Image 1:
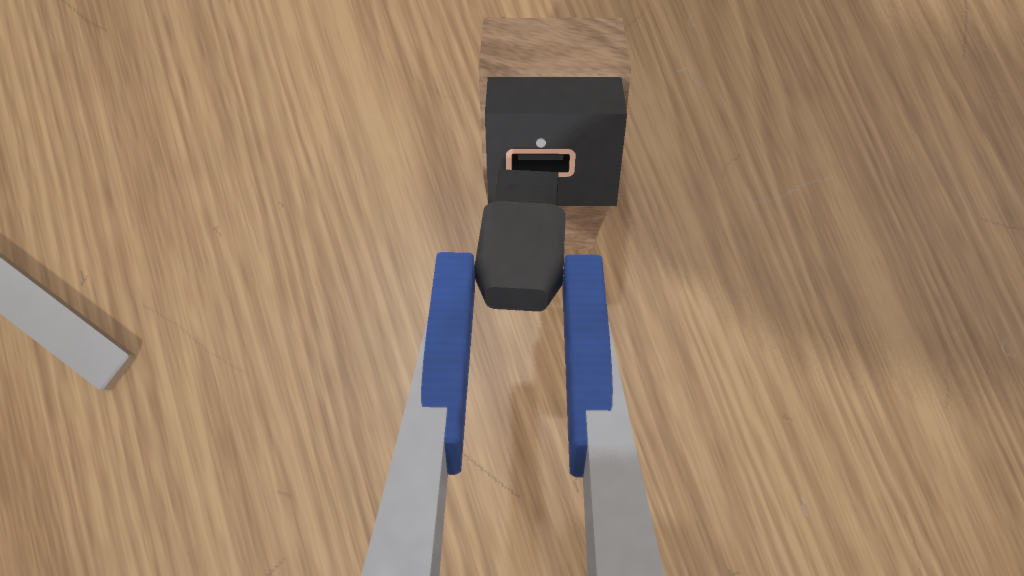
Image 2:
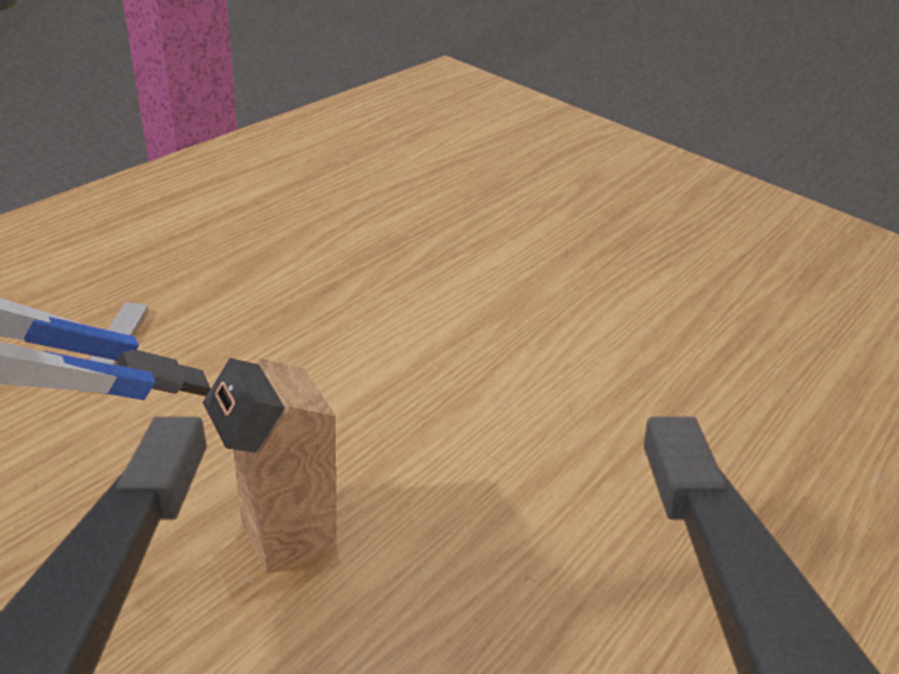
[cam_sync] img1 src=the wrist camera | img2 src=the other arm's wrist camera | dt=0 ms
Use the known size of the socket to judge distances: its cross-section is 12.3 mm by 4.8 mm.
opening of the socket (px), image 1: [540, 162]
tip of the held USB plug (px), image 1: [528, 179]
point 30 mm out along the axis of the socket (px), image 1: [541, 259]
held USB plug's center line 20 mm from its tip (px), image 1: [521, 246]
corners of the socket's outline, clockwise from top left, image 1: [511, 153], [570, 153], [569, 172], [511, 172]
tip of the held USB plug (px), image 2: [204, 383]
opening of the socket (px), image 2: [224, 398]
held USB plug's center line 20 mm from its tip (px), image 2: [156, 372]
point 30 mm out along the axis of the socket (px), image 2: [155, 385]
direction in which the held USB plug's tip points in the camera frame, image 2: [0.69, 0.24, 0.68]
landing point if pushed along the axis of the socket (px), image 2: [226, 387]
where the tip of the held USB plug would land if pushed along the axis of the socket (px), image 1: [528, 149]

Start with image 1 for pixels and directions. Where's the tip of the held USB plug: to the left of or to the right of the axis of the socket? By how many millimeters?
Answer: left, 2.5 mm

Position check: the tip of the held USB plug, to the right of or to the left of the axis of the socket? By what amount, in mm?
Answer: left, 2.5 mm

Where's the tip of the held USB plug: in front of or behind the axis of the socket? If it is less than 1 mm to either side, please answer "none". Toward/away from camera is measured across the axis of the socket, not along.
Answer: in front

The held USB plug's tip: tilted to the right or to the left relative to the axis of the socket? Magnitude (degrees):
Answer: right, 3°

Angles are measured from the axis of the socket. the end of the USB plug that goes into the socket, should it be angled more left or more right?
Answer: left

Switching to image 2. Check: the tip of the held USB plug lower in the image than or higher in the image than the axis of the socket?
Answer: higher
